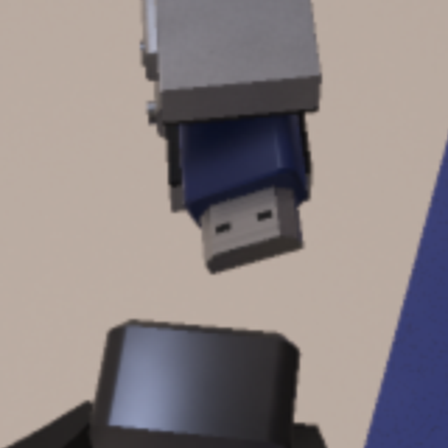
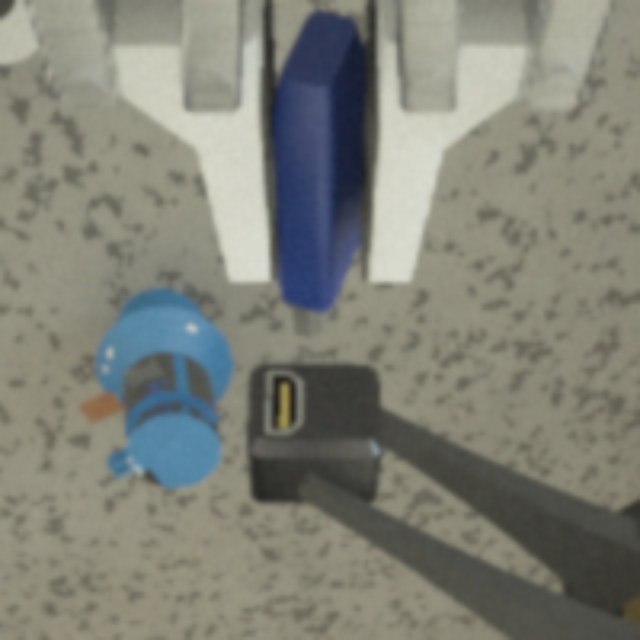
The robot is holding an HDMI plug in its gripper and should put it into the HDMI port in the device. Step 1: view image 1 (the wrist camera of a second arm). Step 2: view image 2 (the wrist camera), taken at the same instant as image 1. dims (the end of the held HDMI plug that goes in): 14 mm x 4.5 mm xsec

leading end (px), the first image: x=251, y=254
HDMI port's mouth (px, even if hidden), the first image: x=203, y=384
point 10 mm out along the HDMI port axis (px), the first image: x=212, y=323
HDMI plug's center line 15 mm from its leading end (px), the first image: x=242, y=171
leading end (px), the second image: x=319, y=307
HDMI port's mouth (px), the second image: x=284, y=402
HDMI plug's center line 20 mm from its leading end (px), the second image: x=319, y=219
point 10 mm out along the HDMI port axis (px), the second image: x=283, y=361
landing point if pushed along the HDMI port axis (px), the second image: x=318, y=385
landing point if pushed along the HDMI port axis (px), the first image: x=237, y=366

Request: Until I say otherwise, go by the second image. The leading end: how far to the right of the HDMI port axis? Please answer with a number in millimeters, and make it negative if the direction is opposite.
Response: 6.5

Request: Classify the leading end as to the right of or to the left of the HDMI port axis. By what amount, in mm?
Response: 6.5 mm right

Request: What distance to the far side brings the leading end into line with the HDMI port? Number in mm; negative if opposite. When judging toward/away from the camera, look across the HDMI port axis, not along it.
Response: -4.6

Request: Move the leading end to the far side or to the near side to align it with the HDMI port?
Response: near side

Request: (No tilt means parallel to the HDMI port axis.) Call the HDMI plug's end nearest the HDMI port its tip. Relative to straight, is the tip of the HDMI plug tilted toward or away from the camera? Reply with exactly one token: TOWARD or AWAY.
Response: AWAY

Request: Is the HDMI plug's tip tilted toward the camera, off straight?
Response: No.

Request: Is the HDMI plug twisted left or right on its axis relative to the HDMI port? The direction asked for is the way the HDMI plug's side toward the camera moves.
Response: left

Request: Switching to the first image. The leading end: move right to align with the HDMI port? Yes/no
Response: no
